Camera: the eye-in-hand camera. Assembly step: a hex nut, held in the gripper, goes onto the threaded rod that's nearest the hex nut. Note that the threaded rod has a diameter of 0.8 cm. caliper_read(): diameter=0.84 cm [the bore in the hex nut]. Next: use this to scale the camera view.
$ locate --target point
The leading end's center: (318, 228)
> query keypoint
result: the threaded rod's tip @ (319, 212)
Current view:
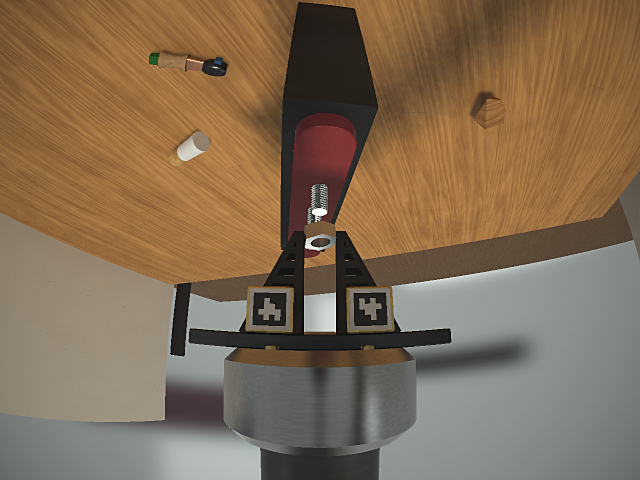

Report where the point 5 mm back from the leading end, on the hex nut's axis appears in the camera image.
(320, 238)

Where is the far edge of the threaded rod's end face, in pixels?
(319, 215)

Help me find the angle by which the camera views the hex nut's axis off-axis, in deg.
59

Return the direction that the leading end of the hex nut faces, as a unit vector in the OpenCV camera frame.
[-0.11, -0.87, 0.47]

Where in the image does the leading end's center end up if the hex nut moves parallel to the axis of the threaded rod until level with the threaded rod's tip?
(318, 205)

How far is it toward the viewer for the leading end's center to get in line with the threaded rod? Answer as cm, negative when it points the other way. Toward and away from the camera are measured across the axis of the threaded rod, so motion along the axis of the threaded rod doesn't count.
-0.65

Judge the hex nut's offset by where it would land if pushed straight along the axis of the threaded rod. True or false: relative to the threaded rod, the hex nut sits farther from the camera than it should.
False

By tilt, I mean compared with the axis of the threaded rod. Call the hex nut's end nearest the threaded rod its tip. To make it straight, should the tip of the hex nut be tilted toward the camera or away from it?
The tip should be tilted 5° toward the camera.

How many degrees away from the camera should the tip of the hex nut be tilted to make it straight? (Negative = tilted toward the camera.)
-5°
